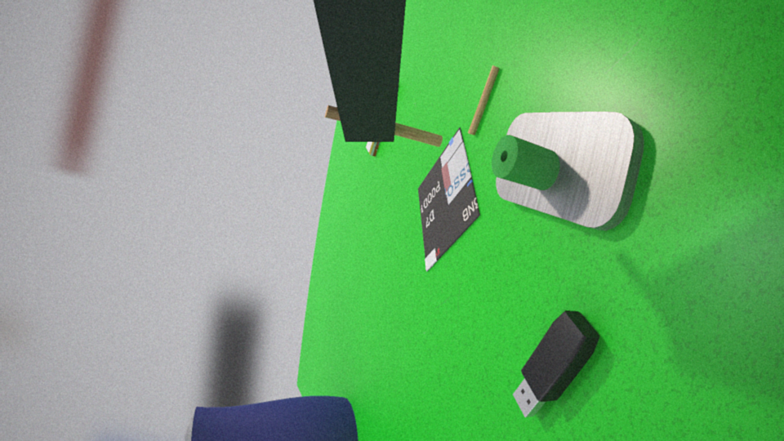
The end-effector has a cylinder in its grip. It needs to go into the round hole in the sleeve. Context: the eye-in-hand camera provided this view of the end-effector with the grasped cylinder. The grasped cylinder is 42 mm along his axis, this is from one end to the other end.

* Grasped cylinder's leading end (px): (439, 141)
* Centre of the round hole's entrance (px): (504, 156)
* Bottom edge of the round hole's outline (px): (502, 161)
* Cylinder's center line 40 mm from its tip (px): (332, 112)
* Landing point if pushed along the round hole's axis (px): (495, 158)
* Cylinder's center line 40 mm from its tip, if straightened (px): (332, 112)
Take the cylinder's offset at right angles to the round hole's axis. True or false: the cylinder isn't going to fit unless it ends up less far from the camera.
True
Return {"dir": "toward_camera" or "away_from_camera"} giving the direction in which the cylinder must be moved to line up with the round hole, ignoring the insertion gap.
{"dir": "toward_camera"}
